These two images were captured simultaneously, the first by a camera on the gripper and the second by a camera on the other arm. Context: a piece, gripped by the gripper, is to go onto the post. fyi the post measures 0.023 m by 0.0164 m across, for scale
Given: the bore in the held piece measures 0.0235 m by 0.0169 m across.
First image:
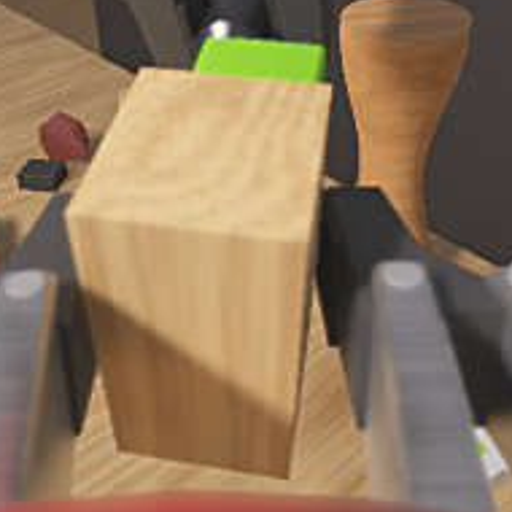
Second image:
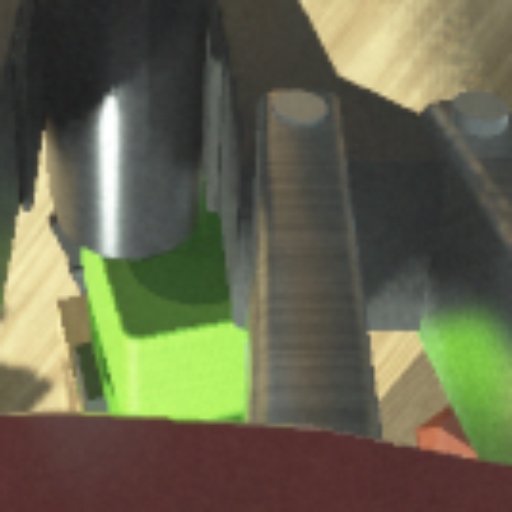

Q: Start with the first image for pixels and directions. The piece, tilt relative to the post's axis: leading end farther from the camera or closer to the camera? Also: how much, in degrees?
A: 1 degree farther
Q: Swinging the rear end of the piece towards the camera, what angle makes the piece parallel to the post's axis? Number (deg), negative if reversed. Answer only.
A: -1
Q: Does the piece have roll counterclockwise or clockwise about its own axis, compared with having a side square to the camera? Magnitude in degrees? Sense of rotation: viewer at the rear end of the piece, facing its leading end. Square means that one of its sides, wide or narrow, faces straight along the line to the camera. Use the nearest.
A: 12 degrees counterclockwise
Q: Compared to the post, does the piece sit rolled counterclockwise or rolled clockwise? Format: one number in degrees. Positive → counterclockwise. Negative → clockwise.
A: 1
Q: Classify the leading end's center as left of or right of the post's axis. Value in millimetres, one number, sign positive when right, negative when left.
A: 8.8
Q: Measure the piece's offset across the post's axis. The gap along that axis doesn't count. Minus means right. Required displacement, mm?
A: 8.8 mm
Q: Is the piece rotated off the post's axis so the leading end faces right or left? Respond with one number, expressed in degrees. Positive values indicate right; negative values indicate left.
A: -1
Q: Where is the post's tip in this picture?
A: (228,77)
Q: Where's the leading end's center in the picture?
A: (264,106)
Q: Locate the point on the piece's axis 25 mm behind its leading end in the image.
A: (242,187)
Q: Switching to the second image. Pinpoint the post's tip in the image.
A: (121,204)
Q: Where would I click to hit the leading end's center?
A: (189,236)
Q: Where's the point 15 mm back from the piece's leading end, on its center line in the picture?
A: (188,328)
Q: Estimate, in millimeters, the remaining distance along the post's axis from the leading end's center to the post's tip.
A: 7.5 mm
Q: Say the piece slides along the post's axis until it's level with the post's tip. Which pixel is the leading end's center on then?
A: (191,188)
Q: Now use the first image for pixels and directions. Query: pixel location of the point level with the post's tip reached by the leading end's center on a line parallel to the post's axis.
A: (270,85)
